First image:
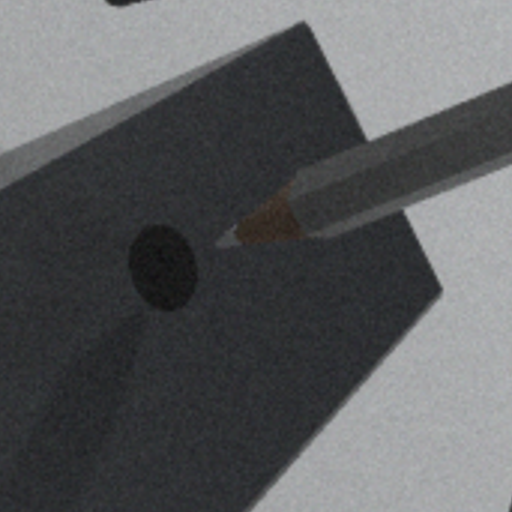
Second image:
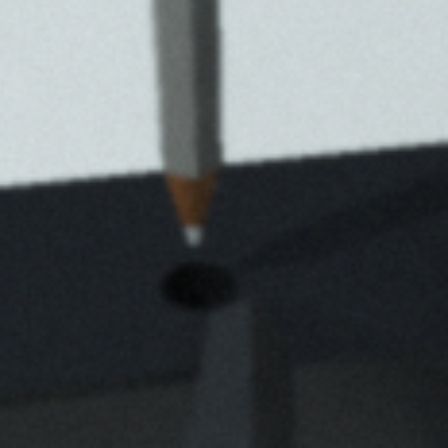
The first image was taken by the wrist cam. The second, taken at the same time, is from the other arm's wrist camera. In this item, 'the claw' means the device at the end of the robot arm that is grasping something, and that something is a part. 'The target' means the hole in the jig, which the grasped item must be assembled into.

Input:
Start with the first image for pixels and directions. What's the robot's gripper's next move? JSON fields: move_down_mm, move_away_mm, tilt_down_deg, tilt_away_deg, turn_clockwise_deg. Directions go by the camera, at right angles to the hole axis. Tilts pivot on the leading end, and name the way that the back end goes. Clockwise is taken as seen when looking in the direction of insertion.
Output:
{"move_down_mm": 0.2, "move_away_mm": -0.4, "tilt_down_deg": 0, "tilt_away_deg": 0, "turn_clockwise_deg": 0}
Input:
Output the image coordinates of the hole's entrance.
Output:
(164, 267)
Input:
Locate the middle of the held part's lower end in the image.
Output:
(219, 243)
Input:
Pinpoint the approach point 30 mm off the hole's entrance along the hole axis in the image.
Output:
(426, 161)
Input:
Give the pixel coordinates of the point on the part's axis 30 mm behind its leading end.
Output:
(486, 134)
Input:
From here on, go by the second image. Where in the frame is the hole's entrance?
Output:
(199, 285)
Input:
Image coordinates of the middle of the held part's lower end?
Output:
(194, 242)
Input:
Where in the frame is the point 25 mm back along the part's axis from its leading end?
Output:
(186, 38)
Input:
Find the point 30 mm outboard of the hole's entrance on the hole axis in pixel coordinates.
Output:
(192, 49)
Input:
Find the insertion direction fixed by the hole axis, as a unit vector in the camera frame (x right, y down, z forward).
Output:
[-0.08, 0.77, 0.63]
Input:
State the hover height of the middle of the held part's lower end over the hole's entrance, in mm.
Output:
6.2 mm
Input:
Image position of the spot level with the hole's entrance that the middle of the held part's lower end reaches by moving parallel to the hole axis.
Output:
(195, 286)
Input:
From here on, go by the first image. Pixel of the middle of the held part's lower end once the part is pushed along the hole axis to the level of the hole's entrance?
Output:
(166, 264)
